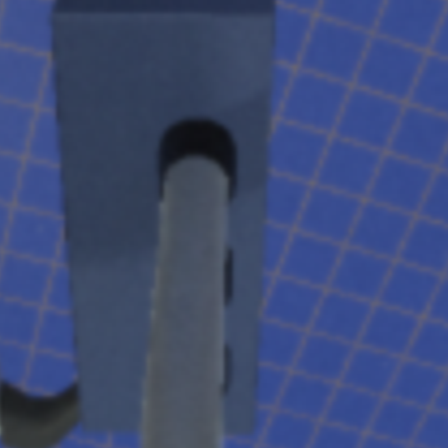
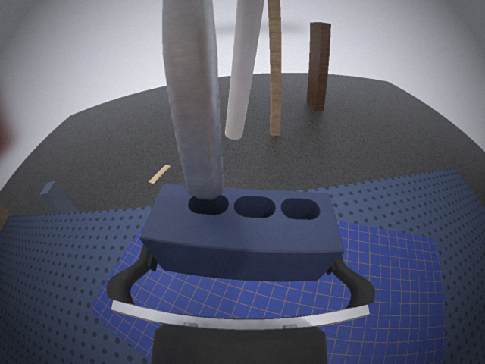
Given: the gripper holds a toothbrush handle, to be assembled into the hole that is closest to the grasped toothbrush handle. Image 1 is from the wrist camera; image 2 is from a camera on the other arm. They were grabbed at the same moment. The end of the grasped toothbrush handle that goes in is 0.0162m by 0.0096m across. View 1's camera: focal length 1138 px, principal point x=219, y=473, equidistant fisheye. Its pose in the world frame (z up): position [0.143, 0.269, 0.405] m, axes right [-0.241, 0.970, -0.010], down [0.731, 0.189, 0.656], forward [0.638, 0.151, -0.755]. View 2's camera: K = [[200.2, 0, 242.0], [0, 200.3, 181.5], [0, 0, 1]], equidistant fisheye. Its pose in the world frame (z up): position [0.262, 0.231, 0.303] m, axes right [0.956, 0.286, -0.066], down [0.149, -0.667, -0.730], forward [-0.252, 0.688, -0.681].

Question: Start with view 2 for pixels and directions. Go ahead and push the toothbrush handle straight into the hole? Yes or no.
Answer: Yes. It's lined up and straight, so slide it straight in.
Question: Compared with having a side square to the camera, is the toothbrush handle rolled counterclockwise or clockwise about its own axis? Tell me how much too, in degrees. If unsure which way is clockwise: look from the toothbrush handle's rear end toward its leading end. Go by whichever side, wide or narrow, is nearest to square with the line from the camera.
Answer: 17.8° clockwise
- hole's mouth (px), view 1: x=197, y=169
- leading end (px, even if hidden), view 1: x=196, y=188
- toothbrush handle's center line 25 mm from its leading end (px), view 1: x=190, y=278
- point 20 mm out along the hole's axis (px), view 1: x=193, y=235
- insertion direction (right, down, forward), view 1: [0.01, -0.71, 0.70]
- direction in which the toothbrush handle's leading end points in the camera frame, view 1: [0.01, -0.71, 0.70]
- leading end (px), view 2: x=206, y=194
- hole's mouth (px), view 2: x=208, y=203
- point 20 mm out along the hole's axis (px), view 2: x=202, y=170
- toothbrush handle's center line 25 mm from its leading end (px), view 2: x=199, y=147
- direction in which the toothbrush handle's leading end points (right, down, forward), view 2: [-0.01, 0.73, 0.69]
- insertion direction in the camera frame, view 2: [-0.01, 0.73, 0.69]
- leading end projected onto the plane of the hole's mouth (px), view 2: x=208, y=203
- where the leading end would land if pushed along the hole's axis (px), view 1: x=197, y=169
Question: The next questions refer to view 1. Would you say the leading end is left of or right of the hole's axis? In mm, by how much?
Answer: 0.0 mm
